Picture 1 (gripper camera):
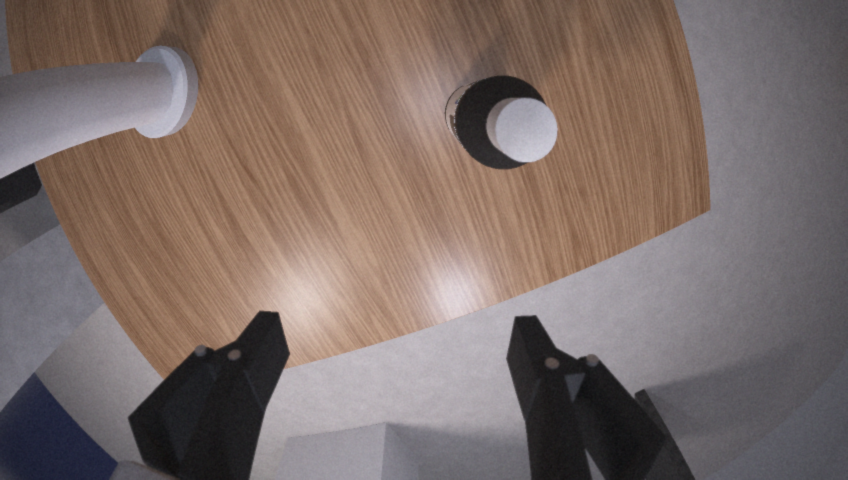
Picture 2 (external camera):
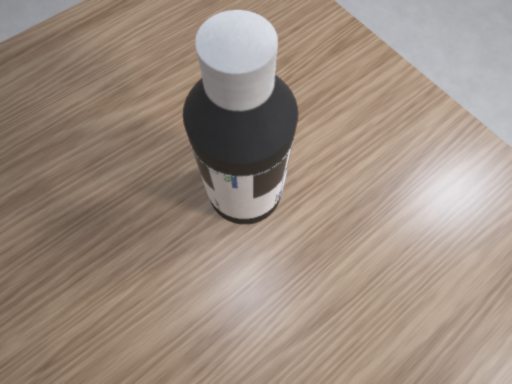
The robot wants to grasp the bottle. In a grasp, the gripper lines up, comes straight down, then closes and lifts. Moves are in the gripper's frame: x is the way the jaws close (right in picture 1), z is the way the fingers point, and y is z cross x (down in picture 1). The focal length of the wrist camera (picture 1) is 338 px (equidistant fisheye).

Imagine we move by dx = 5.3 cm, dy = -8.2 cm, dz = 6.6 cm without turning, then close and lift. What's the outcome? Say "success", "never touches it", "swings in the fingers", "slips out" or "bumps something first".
success
